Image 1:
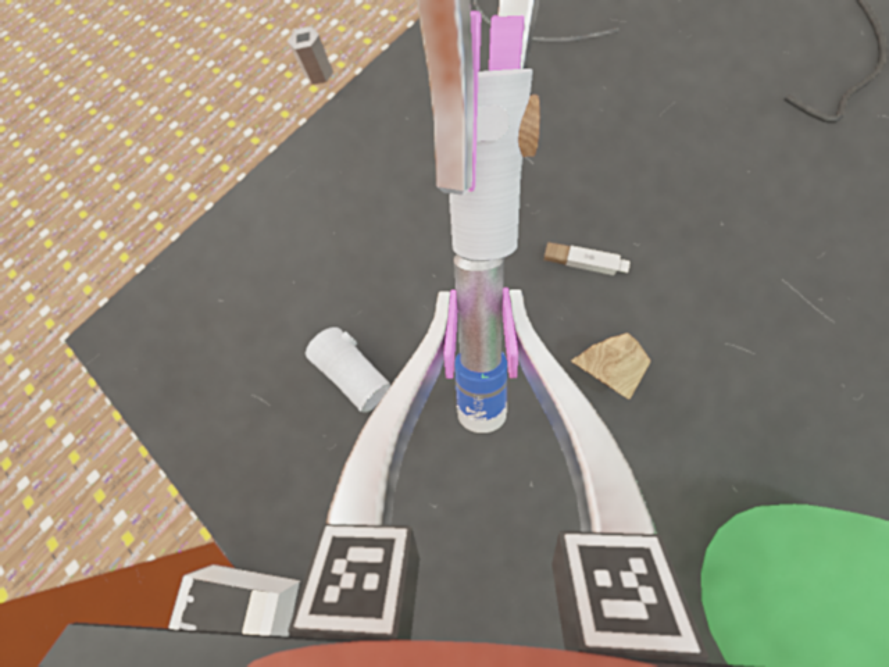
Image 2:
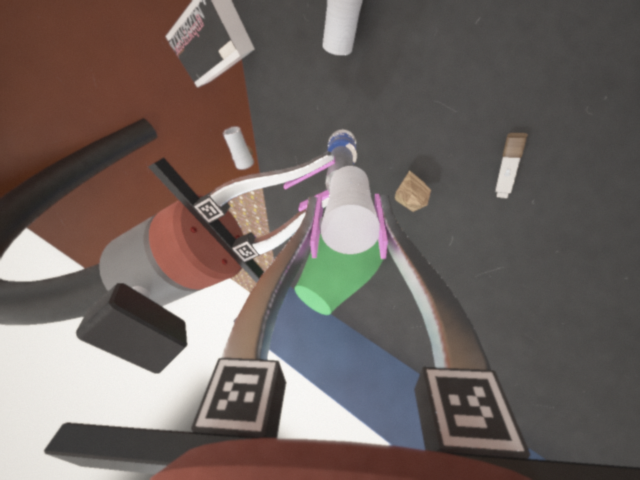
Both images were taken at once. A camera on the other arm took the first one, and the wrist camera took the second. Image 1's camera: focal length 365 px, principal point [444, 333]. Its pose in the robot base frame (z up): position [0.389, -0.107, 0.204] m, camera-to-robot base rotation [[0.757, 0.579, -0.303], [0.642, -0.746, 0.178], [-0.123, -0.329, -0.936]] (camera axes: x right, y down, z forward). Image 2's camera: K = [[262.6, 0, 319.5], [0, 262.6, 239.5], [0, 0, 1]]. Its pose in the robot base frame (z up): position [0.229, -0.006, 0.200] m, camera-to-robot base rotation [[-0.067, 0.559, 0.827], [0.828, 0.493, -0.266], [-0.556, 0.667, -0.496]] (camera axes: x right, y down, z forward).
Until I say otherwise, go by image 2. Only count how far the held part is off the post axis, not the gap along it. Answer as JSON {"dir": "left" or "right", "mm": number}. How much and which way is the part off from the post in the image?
{"dir": "right", "mm": 5.8}
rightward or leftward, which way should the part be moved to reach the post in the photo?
leftward
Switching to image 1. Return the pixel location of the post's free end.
[478, 253]
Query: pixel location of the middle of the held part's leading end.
[484, 246]
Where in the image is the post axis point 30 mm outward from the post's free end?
[476, 162]
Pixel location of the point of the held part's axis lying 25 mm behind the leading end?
[484, 173]
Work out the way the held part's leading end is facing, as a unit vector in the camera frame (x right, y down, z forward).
[0.08, 0.79, 0.61]
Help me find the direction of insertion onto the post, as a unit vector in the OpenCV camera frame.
[0.07, 0.79, 0.61]
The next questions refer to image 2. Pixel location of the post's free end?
[339, 184]
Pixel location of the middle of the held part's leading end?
[349, 184]
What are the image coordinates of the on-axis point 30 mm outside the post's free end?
[338, 208]
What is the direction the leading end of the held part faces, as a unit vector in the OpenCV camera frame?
[0.08, -0.59, 0.81]
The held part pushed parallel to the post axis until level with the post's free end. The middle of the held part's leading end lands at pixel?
[349, 183]
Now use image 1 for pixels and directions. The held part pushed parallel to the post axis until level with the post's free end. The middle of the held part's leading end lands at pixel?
[484, 246]
